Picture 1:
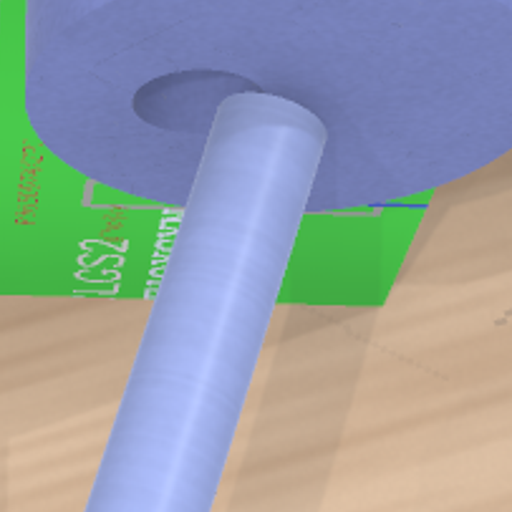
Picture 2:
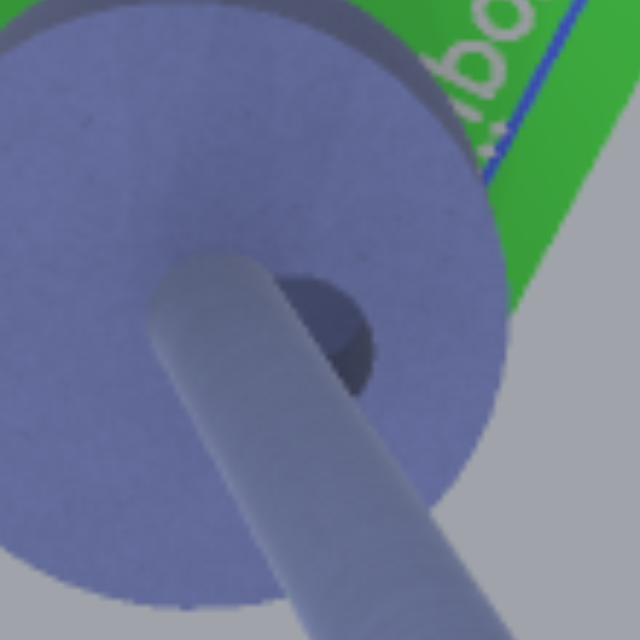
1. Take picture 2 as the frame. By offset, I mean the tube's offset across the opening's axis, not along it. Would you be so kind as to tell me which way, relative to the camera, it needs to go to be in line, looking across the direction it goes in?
Away from the camera

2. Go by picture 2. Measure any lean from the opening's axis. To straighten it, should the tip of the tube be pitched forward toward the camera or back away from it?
The tip should be pitched back away from the camera.

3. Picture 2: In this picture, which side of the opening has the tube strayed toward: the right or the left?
It has strayed toward the left.

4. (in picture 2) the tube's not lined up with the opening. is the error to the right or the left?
to the left

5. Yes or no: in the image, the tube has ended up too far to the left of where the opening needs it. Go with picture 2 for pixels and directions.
Yes

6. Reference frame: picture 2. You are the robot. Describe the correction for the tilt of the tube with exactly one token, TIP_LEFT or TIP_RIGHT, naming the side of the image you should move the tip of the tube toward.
TIP_RIGHT

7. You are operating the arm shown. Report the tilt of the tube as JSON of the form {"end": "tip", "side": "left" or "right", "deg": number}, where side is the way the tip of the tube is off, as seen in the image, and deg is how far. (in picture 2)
{"end": "tip", "side": "left", "deg": 16}
